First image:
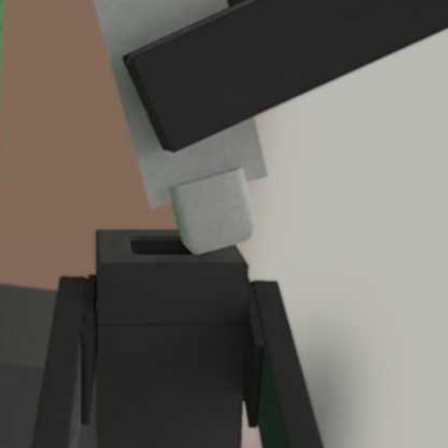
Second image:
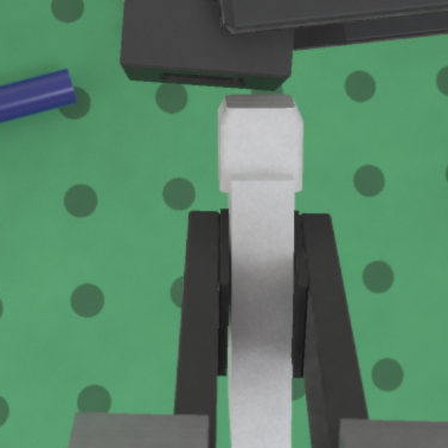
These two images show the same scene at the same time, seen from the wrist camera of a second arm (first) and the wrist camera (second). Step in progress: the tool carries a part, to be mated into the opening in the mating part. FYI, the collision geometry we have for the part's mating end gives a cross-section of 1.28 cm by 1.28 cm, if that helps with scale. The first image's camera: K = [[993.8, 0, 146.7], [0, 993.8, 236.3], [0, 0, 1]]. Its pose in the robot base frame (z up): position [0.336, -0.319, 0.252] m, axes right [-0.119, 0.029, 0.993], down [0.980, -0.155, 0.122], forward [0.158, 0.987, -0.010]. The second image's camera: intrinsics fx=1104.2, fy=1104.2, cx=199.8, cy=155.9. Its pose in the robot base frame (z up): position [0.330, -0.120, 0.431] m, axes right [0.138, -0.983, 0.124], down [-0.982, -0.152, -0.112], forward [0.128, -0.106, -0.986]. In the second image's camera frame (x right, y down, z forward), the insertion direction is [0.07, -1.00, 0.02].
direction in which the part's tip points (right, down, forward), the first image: [0.26, 0.91, 0.32]
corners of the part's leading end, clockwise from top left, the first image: (186, 236), (242, 221), (253, 239), (193, 255)
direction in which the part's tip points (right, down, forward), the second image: [-0.01, -0.97, -0.26]
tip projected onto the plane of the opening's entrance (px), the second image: (261, 79)
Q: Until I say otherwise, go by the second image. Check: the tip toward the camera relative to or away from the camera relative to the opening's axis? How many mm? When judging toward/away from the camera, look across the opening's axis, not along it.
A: toward, 8.0 mm
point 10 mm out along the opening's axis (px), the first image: (168, 191)
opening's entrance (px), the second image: (203, 79)
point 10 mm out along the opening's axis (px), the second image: (199, 140)
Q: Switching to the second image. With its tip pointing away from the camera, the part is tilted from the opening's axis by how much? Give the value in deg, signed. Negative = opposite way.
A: -16.2
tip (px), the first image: (218, 237)
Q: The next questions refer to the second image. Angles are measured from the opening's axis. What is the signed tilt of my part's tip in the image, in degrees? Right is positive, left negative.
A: -4.2°
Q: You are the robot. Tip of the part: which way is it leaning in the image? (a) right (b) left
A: b
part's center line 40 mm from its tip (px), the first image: (161, 14)
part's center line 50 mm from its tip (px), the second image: (258, 392)
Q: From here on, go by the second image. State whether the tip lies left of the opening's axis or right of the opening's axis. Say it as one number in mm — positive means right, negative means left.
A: +9.2
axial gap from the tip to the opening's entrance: 3.5 mm
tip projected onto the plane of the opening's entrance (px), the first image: (218, 256)
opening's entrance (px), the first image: (167, 244)
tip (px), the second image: (259, 101)
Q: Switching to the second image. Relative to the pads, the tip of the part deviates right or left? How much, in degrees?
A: left, 1.5°
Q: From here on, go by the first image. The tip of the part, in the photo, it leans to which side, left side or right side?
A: right
